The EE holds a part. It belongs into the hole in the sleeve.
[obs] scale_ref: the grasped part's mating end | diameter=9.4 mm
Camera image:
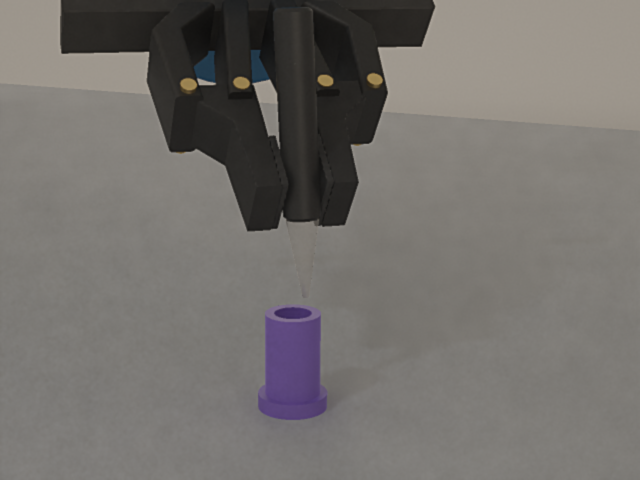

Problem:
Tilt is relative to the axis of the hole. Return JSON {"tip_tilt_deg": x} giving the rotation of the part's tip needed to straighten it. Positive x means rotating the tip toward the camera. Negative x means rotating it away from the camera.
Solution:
{"tip_tilt_deg": -2}

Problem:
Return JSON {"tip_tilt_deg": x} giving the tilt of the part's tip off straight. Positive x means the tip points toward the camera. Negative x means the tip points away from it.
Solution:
{"tip_tilt_deg": 2}

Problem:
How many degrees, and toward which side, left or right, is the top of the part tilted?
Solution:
3 degrees, left

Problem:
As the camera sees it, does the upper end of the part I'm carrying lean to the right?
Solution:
No

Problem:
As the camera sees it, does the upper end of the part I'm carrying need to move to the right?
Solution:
Yes

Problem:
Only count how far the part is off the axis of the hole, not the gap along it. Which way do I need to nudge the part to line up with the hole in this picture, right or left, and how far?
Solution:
Left, 3.6 mm

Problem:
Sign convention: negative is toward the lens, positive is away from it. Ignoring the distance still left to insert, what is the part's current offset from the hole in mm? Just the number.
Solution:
3.5
